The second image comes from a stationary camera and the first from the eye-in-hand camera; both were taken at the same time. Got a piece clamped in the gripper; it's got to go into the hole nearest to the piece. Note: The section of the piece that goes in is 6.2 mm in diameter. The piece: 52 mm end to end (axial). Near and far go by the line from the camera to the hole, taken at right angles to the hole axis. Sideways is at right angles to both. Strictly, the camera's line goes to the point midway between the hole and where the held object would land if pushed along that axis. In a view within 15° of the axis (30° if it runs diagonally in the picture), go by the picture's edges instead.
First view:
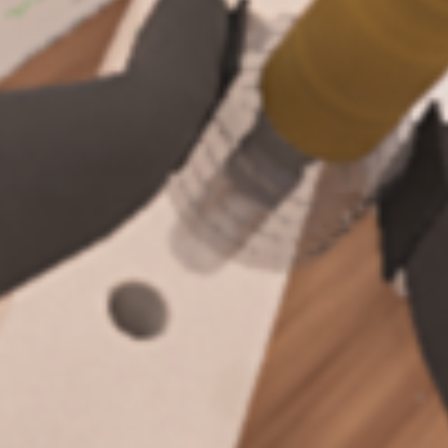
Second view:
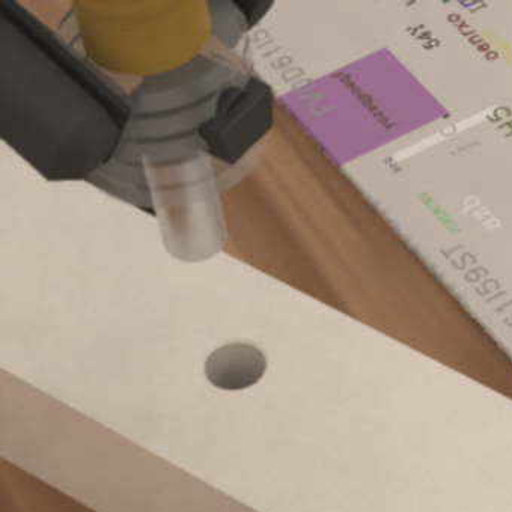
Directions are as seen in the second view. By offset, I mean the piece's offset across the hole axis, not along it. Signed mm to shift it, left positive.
-1 mm
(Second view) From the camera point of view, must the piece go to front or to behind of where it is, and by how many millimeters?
To front, 2 mm
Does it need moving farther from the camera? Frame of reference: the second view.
No.
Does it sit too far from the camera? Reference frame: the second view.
Yes.
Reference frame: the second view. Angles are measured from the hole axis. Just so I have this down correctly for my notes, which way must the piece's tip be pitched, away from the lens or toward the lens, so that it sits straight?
Away
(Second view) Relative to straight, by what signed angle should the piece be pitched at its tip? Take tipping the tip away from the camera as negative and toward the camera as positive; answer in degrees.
-2°
